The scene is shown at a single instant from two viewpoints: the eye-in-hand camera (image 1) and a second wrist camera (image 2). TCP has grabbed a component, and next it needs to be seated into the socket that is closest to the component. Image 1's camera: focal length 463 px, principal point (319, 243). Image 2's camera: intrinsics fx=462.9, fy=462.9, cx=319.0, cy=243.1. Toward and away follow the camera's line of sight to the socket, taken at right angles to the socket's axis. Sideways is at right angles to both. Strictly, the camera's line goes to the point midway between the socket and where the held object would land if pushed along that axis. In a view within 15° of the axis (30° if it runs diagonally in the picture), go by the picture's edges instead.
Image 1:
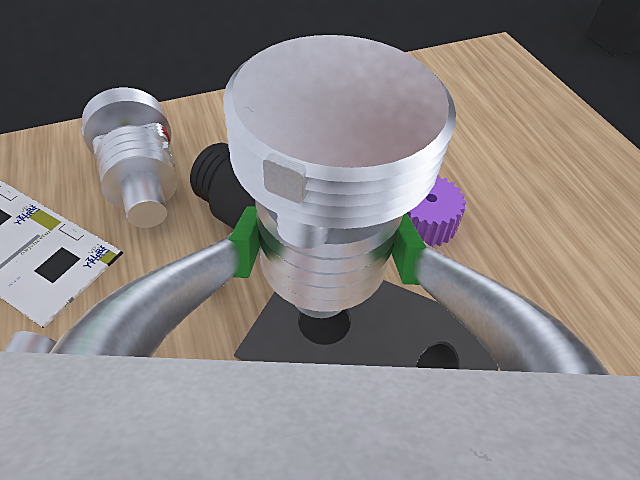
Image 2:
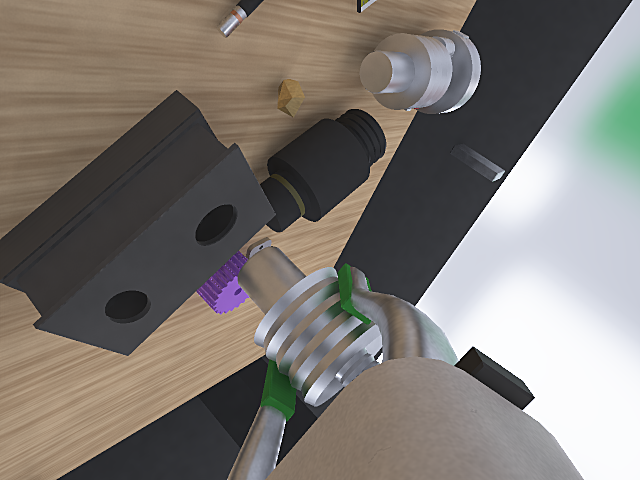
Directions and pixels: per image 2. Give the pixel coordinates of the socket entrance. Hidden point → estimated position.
(217, 225)

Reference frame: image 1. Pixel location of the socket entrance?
(324, 320)

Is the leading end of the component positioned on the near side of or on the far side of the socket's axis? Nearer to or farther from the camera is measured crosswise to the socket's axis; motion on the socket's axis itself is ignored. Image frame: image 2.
Near side

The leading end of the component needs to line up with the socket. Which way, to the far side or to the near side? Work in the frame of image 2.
Far side

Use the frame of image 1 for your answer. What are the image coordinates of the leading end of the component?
(320, 293)

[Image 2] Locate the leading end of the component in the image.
(258, 265)

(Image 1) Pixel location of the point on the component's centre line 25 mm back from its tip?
(323, 257)

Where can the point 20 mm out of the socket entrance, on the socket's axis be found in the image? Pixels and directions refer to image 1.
(324, 298)

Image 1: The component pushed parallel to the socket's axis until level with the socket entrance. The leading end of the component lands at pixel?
(319, 330)

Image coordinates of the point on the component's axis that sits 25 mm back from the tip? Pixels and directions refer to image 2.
(295, 305)

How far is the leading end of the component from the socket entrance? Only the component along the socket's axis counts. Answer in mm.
33.2 mm

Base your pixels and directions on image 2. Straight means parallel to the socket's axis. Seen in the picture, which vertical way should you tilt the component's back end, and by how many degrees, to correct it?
Up, 3°

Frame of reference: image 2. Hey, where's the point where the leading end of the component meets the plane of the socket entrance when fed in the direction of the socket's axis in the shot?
(212, 220)

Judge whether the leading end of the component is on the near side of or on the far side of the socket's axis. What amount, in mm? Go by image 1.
Near side, 5.2 mm

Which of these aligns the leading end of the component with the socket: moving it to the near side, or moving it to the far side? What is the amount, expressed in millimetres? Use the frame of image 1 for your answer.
Far side, 5.2 mm
